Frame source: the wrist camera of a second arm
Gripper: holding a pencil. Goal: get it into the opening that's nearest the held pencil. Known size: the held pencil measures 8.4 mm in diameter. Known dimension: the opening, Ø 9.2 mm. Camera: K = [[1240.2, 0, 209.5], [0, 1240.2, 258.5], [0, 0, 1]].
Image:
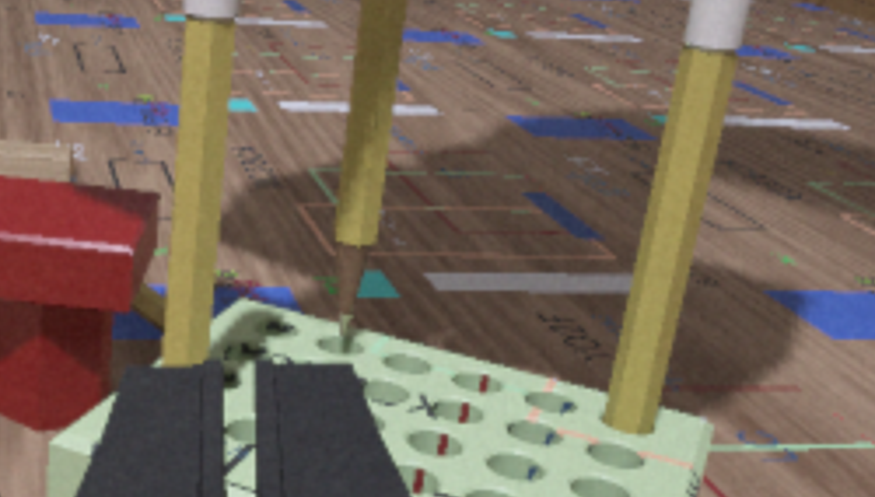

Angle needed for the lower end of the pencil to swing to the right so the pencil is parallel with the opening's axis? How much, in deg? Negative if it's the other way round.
0

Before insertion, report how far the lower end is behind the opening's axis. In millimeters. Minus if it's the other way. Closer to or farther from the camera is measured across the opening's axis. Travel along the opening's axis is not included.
0.2

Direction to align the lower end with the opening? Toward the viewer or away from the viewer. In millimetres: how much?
toward, 0.2 mm

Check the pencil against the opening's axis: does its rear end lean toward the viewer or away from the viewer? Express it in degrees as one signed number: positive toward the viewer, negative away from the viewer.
0
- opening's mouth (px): [340, 343]
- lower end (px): [342, 336]
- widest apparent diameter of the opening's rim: 48 px
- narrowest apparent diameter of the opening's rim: 19 px
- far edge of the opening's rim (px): [341, 334]
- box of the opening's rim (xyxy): [317, 333, 364, 354]
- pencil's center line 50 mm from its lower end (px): [374, 78]
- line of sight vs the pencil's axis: 66°
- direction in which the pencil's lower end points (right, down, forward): [-0.08, 0.93, 0.35]
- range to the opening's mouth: 23.9 cm
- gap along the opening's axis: 1.6 mm
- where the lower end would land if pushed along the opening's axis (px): [341, 343]
